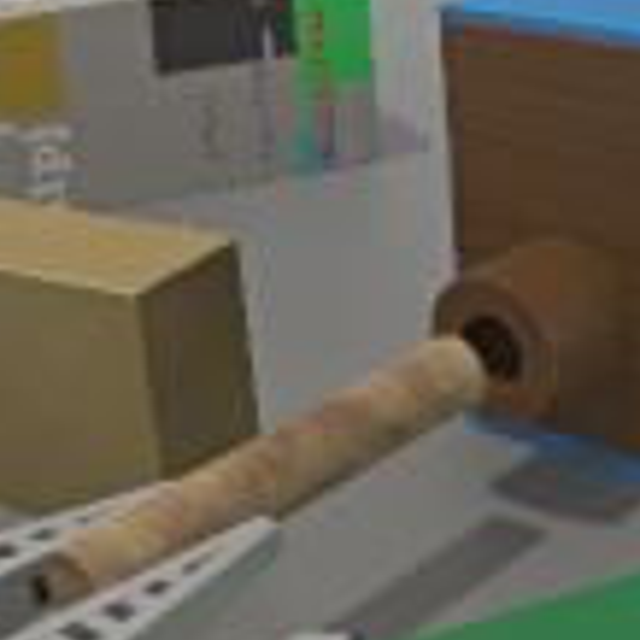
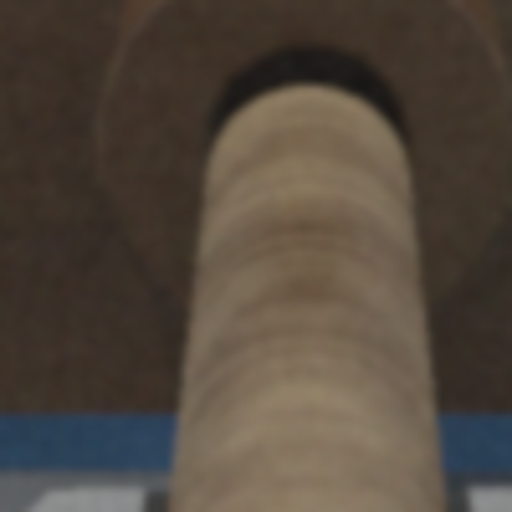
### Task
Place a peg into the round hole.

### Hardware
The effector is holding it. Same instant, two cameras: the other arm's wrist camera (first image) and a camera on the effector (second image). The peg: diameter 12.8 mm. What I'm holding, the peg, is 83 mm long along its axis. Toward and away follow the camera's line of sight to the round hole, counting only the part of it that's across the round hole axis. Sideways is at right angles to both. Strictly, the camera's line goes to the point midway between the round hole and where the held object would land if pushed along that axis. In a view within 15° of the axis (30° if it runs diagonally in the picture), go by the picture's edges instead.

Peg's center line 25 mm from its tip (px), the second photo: (307, 309)
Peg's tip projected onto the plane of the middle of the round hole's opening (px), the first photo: (490, 352)
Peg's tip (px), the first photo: (456, 372)
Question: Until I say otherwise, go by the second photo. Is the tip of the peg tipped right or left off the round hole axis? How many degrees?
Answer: 0.0°
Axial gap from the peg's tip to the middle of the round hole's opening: 9 mm
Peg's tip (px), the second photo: (308, 185)
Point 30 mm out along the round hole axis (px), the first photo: (373, 419)
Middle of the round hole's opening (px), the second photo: (308, 146)
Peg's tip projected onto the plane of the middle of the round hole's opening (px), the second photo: (308, 146)
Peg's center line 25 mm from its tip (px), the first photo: (355, 430)
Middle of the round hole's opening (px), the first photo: (490, 352)
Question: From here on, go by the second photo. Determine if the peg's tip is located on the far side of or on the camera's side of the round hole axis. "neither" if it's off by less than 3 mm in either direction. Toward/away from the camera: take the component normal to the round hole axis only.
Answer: neither
